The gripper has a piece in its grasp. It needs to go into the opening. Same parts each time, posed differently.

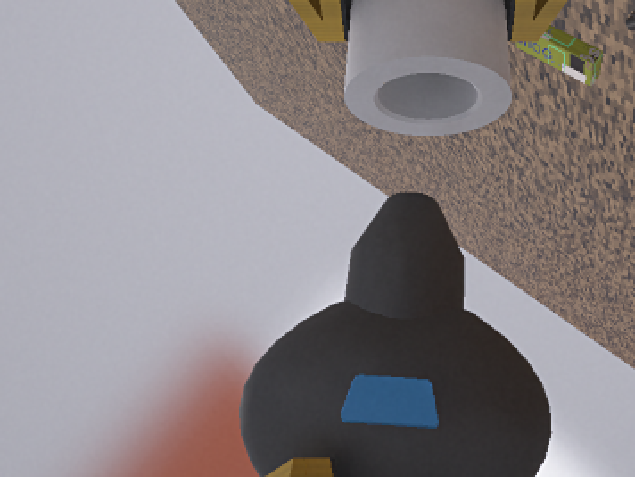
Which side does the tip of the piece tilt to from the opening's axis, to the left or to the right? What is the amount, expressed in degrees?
Right, 4 deg
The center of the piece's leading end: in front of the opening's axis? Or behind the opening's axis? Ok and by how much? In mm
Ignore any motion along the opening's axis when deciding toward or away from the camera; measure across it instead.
In front, 0.3 mm
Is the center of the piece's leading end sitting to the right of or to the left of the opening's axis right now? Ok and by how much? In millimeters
Left, 2.1 mm
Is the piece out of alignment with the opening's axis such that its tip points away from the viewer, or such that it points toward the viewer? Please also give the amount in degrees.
Away, 6 deg
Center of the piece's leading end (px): (412, 203)
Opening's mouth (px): (428, 100)

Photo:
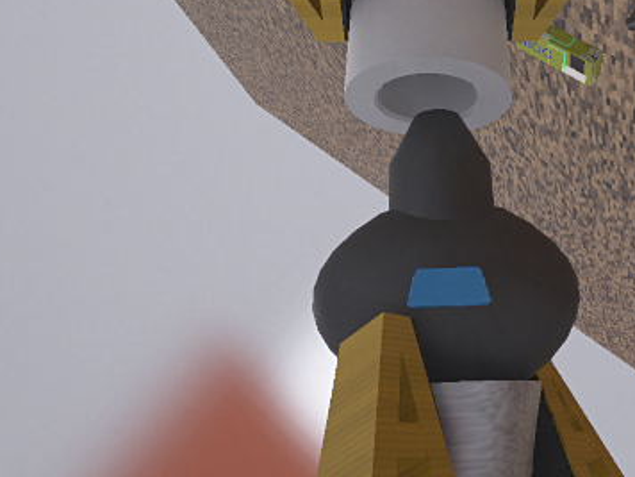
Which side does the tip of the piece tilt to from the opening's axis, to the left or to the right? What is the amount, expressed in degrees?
Left, 2 deg
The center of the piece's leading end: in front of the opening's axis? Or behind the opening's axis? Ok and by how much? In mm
Behind, 1.3 mm
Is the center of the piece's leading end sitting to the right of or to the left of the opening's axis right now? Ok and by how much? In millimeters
Right, 1.3 mm
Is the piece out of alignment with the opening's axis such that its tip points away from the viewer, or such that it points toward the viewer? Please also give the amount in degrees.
Toward, 2 deg
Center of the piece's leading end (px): (436, 119)
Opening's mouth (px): (428, 100)

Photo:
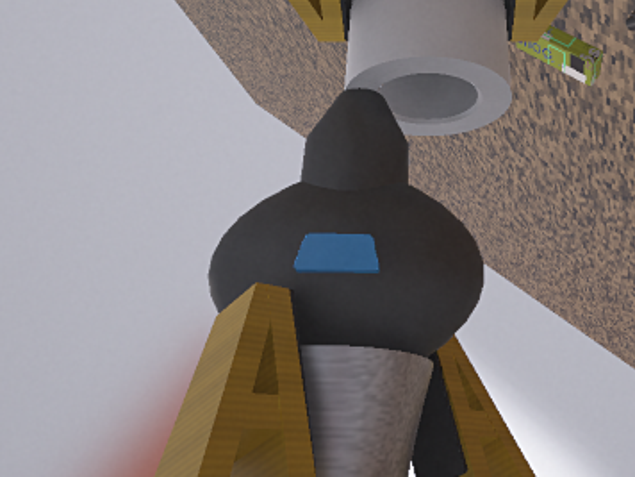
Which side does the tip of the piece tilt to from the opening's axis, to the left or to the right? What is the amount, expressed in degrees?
Right, 1 deg
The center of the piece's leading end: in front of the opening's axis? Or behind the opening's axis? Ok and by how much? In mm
0.0 mm
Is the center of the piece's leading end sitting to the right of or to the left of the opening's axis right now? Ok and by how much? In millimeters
Left, 9.6 mm
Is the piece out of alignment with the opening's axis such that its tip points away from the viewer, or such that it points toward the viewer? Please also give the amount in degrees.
Away, 2 deg
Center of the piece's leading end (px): (361, 100)
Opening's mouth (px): (428, 100)

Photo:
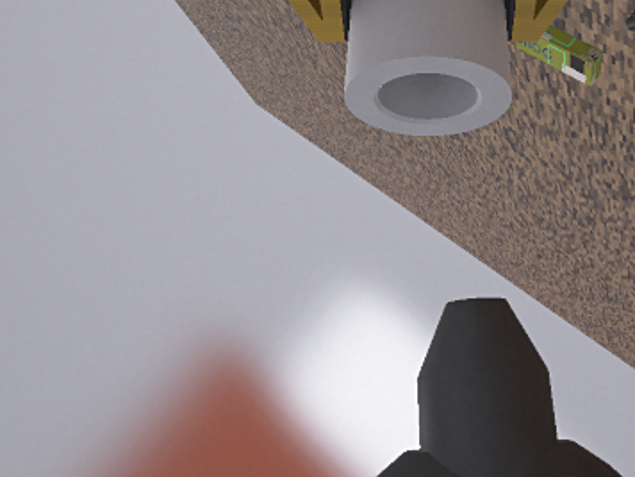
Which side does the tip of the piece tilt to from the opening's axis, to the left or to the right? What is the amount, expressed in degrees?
Left, 3 deg
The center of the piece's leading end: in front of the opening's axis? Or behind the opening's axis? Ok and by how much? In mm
In front, 5.3 mm
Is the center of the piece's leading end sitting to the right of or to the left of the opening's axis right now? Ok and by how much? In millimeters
Right, 5.6 mm
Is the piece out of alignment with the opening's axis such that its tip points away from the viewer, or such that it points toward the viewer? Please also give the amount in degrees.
Toward, 4 deg
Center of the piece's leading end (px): (476, 302)
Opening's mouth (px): (428, 100)

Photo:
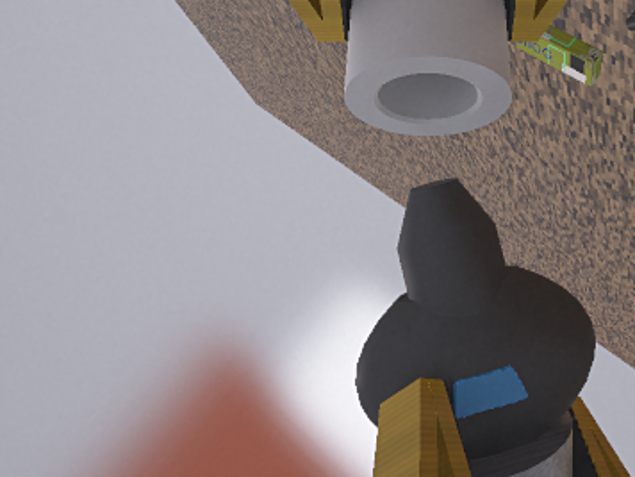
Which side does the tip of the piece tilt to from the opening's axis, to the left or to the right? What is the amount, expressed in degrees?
Left, 14 deg
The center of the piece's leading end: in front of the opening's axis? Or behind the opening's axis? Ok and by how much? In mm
Behind, 4.4 mm
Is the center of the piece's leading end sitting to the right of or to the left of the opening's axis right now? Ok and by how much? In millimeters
Right, 0.7 mm
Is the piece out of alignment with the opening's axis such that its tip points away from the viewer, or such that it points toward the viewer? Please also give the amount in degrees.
Toward, 26 deg
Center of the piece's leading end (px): (433, 183)
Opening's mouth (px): (428, 100)

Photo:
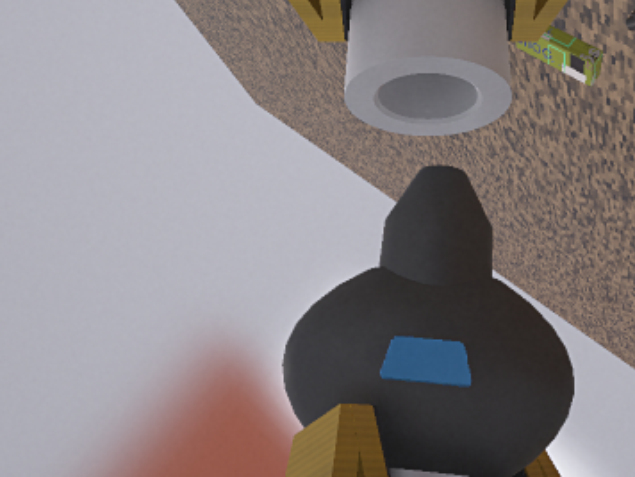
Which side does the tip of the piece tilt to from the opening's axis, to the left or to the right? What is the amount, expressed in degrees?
Right, 5 deg
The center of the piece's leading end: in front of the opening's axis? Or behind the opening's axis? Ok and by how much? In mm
Behind, 1.2 mm
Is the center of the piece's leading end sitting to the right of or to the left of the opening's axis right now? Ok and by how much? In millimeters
Right, 2.0 mm
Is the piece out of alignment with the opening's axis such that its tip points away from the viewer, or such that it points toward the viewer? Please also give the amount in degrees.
Away, 3 deg
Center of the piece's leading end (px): (442, 175)
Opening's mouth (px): (428, 100)

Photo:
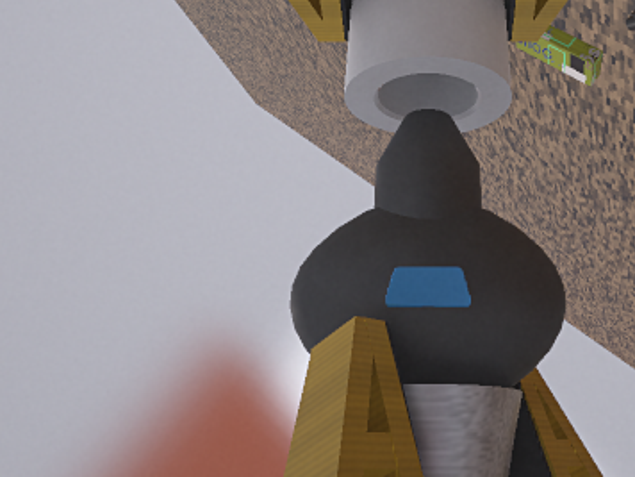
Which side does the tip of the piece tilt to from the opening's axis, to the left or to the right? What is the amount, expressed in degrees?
0 deg
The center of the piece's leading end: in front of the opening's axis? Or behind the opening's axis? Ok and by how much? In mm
0.0 mm
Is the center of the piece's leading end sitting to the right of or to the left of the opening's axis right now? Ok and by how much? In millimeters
0.0 mm
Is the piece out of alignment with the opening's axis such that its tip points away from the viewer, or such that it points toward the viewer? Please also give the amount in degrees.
0 deg
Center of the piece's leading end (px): (428, 120)
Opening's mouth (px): (428, 100)

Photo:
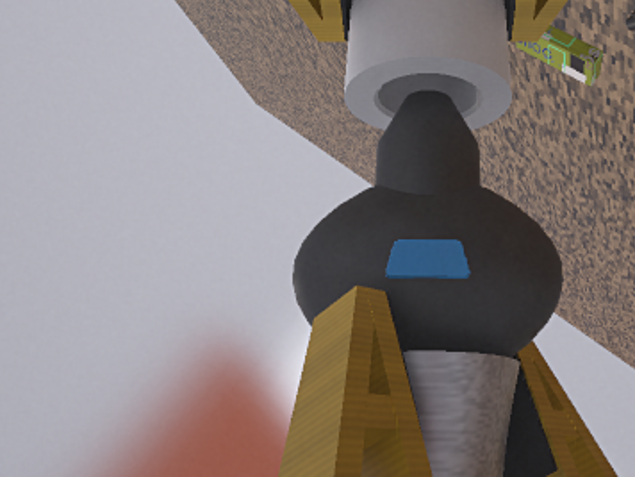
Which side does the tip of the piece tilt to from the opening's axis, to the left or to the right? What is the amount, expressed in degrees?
0 deg
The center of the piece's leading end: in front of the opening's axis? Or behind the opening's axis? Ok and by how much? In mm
0.0 mm
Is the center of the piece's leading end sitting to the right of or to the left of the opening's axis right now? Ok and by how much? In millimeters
0.0 mm
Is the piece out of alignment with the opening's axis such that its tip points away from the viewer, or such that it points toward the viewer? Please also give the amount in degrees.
0 deg
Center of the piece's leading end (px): (428, 101)
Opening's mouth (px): (428, 100)
